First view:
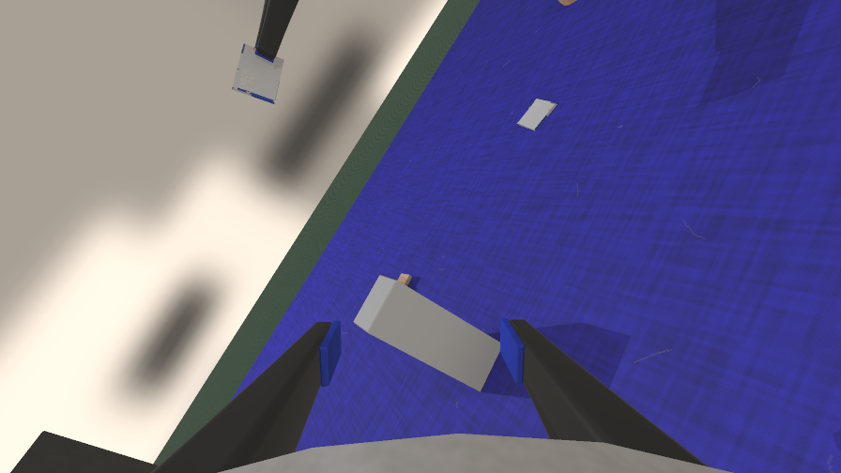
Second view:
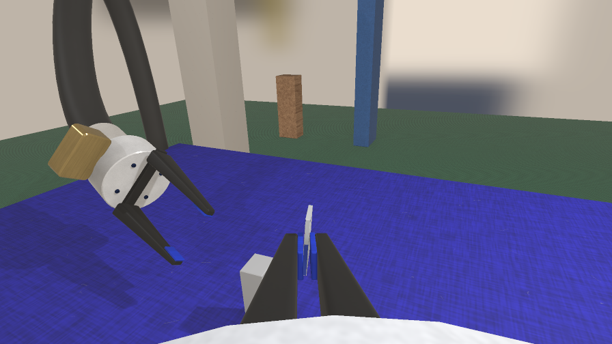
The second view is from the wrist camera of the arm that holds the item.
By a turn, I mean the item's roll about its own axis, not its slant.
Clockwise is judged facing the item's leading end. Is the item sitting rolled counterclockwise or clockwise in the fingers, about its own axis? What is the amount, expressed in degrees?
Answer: counterclockwise, 4°

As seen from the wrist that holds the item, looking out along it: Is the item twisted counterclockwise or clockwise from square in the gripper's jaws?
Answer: clockwise

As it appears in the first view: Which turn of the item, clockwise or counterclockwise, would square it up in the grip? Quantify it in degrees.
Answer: clockwise, 4°
